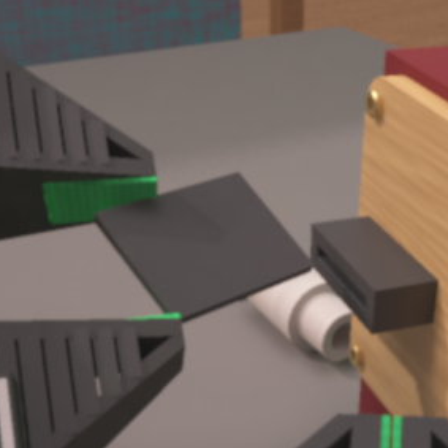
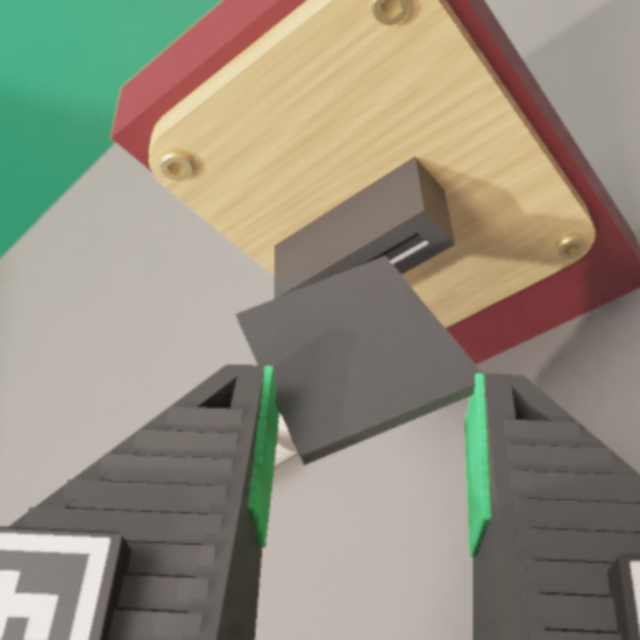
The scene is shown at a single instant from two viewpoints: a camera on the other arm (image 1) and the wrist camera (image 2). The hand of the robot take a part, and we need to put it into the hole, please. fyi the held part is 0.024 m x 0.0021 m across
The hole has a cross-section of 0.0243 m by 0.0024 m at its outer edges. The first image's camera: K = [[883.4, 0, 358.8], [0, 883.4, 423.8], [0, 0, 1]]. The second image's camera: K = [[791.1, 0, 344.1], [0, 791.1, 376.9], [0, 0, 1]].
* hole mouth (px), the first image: x=340, y=276
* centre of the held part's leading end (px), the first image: x=275, y=221
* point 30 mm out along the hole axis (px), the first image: x=197, y=299
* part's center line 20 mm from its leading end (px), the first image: x=191, y=250
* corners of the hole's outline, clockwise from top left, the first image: x=317, y=246, x=365, y=299, x=365, y=309, x=316, y=256
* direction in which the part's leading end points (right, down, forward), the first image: [0.68, -0.40, 0.62]
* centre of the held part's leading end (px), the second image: x=312, y=289
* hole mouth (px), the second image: x=361, y=272
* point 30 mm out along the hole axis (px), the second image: x=374, y=417
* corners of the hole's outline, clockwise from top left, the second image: x=302, y=300, x=417, y=234, x=425, y=242, x=311, y=307
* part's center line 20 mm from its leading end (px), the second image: x=360, y=365
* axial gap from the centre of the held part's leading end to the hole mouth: 14 mm
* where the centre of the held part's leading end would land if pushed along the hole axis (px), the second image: x=310, y=224
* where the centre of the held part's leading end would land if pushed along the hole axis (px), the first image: x=343, y=212
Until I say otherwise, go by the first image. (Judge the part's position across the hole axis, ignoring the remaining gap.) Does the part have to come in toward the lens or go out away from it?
out
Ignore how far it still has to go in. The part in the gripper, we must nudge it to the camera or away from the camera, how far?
Away from the camera, 7 mm.
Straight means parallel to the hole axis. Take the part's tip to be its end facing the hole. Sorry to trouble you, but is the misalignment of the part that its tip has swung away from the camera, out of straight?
Yes
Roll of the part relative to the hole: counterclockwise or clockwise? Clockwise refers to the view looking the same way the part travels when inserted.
clockwise
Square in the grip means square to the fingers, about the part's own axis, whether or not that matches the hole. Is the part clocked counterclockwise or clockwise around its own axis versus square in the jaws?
counterclockwise
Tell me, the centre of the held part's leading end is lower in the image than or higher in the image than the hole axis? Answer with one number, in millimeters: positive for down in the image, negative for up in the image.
-12
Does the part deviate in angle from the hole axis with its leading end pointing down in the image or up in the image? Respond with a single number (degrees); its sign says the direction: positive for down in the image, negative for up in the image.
-9
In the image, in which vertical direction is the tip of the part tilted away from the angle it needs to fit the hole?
Up
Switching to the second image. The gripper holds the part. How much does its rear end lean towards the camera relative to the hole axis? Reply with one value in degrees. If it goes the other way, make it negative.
14
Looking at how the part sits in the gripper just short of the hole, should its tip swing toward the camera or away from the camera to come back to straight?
Its tip should swing 14° toward the camera.
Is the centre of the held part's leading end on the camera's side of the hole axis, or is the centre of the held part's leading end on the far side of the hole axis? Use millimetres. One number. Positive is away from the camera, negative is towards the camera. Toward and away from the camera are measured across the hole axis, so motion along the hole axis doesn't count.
-12
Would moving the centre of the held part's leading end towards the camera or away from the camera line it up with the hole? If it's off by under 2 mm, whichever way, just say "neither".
away
